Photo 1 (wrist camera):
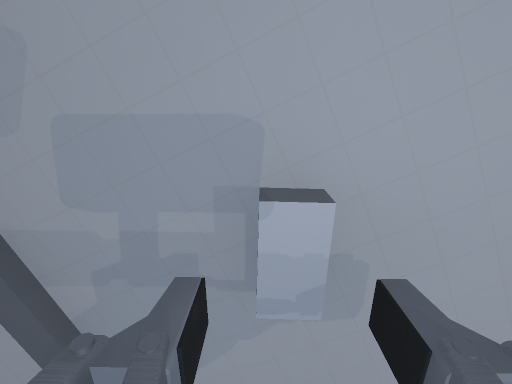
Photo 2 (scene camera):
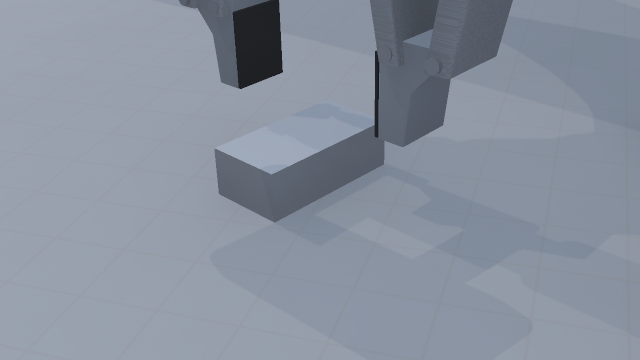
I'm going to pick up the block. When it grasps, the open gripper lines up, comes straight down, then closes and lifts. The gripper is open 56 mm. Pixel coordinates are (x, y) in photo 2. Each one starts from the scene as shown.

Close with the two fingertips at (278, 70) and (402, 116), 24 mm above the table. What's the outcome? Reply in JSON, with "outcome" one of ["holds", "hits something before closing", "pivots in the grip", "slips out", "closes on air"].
{"outcome": "closes on air"}

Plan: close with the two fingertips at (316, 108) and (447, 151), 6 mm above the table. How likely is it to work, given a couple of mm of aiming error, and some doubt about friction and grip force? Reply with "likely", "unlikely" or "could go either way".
unlikely

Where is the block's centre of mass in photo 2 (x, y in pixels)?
(302, 156)

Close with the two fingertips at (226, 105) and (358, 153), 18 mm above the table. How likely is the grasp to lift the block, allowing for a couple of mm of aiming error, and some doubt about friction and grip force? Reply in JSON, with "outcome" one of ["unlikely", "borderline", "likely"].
{"outcome": "unlikely"}

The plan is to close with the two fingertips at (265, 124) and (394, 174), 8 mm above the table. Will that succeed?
Yes

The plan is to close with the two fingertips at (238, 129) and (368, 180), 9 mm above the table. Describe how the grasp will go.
It's held firmly, and lifts cleanly.

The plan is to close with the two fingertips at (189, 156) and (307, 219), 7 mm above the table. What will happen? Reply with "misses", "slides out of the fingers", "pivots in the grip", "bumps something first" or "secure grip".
secure grip

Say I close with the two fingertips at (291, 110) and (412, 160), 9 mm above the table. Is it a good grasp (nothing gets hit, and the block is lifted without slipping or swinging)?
Yes.

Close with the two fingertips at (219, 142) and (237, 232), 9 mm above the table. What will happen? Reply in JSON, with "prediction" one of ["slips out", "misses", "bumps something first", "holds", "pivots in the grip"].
{"prediction": "slips out"}

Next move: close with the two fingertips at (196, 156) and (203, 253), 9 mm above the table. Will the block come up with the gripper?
No
